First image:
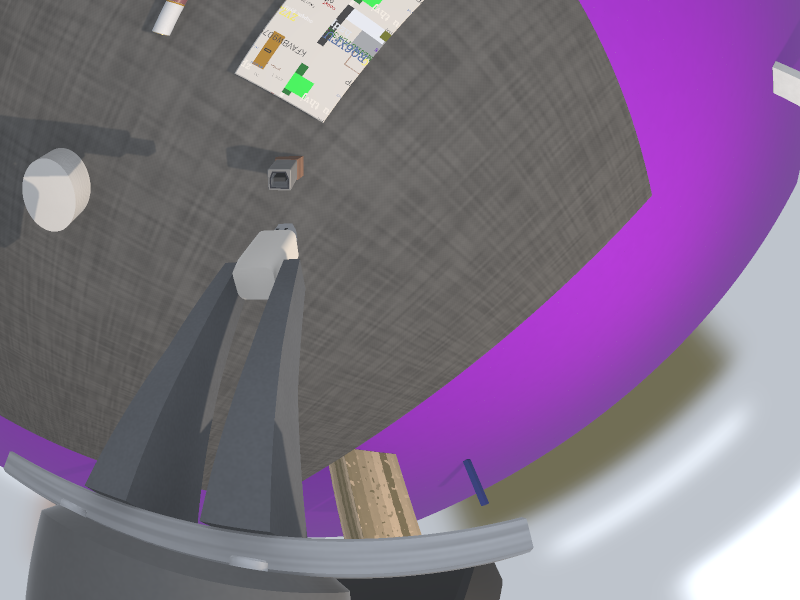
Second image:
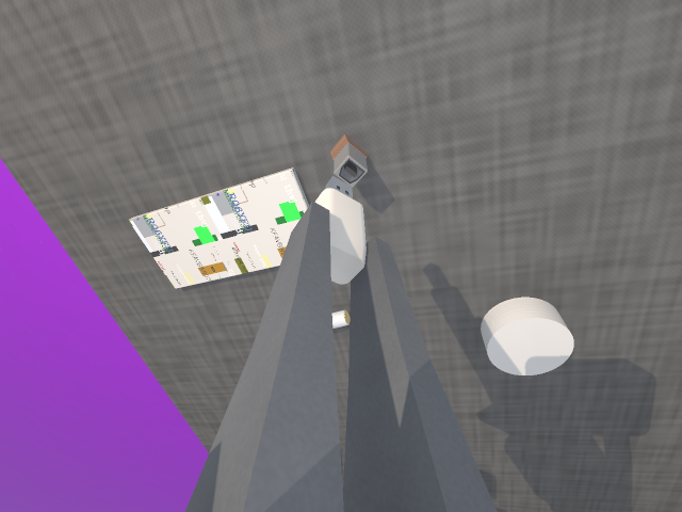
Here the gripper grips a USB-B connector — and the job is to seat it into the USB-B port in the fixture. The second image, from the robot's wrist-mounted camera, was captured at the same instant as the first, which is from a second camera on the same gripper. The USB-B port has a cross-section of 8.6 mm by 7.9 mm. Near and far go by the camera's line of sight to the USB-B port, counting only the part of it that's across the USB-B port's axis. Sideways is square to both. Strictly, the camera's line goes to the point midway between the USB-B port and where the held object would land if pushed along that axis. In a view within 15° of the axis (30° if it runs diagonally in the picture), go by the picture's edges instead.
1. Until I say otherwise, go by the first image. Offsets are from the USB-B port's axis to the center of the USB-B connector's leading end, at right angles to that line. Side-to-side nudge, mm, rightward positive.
-14.2 mm

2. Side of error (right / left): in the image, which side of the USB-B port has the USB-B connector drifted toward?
Right

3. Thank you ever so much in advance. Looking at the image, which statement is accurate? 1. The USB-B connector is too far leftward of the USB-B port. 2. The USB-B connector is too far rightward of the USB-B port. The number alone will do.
2

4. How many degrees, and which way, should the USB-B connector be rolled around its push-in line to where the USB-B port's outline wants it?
6° clockwise.

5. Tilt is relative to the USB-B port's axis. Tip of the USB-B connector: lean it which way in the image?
Left

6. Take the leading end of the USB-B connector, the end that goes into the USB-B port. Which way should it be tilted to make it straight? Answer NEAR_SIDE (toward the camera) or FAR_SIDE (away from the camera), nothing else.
NEAR_SIDE

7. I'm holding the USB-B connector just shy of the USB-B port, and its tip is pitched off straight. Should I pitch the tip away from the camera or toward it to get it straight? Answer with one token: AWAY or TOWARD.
TOWARD
